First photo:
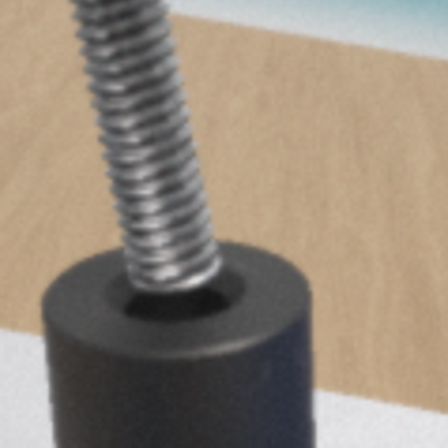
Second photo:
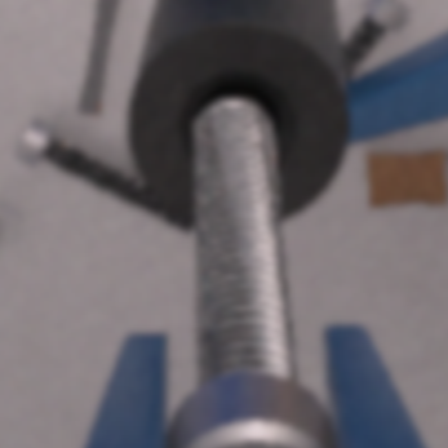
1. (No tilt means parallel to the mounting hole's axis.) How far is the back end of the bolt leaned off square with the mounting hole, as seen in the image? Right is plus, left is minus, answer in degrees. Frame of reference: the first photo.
-8°

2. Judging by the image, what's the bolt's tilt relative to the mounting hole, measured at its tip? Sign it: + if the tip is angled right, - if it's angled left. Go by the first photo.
8°

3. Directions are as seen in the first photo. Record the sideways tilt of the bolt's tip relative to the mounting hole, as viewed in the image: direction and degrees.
Right, 8°
